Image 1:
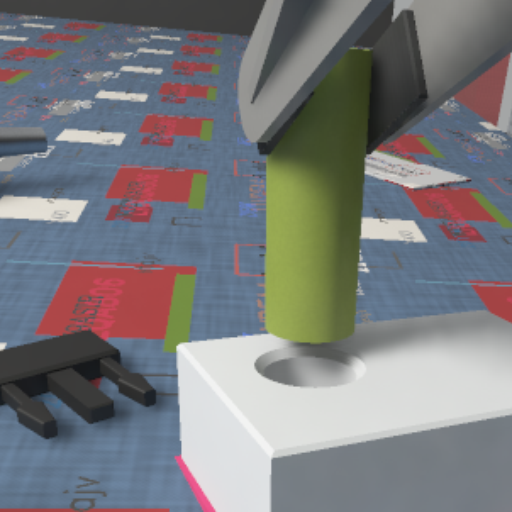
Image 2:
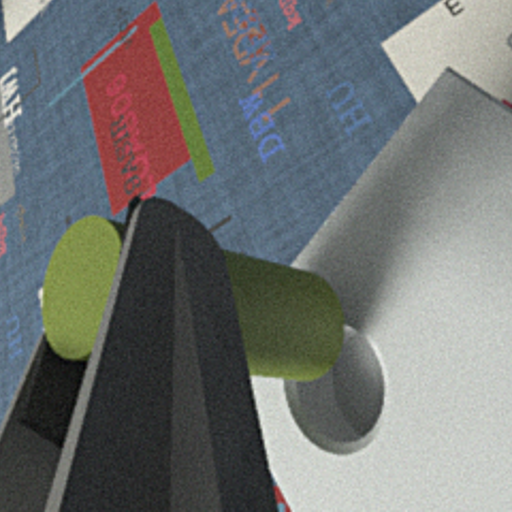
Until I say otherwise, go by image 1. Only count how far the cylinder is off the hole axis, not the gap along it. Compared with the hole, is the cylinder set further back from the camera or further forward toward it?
Further back
